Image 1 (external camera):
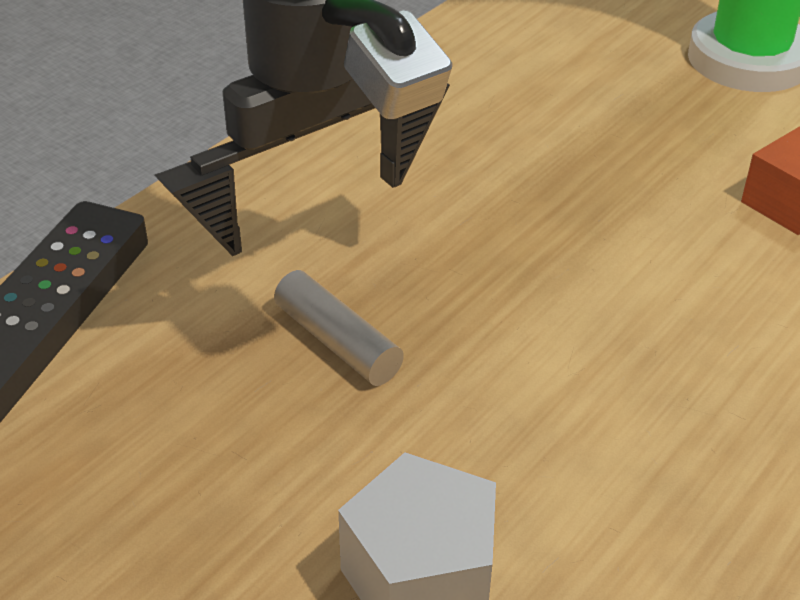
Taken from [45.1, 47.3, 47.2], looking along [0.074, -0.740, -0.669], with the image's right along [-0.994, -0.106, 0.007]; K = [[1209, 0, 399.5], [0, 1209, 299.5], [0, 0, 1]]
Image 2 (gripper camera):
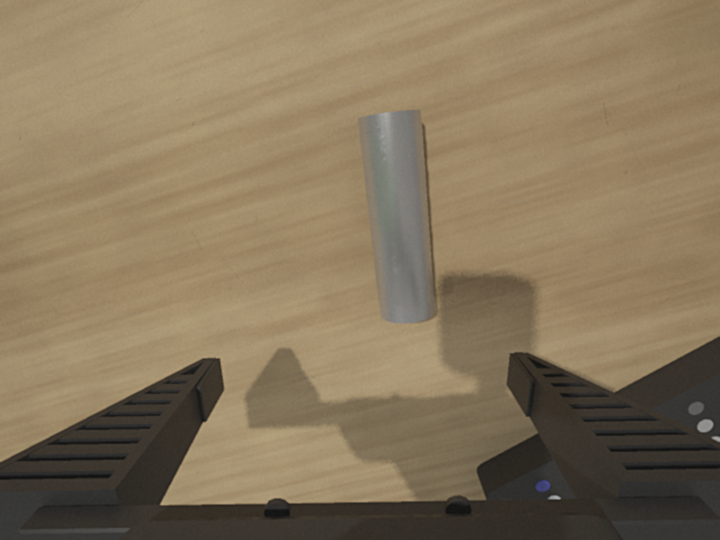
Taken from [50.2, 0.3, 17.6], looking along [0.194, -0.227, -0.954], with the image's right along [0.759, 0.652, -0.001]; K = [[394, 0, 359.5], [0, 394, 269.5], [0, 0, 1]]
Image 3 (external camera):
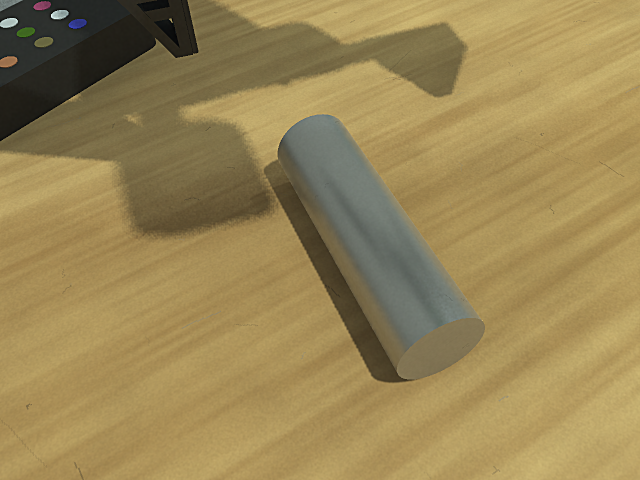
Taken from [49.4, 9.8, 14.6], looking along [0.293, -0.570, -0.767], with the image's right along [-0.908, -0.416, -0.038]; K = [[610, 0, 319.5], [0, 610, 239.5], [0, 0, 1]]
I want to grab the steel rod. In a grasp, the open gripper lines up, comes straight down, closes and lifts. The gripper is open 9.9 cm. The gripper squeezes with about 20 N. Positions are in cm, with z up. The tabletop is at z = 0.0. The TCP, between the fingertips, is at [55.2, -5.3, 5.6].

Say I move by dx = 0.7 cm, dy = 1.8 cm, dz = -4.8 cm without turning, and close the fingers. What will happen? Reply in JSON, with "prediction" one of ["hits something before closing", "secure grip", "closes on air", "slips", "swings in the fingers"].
{"prediction": "secure grip"}

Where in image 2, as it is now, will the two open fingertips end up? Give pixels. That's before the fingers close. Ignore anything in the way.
[293, 298] and [510, 294]

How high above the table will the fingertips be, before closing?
0.8 cm

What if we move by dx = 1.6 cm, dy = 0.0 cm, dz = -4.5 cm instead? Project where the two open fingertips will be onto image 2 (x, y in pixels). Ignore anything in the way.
[283, 340] and [497, 336]

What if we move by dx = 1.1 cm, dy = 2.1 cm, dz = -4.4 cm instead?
[303, 302] and [524, 298]
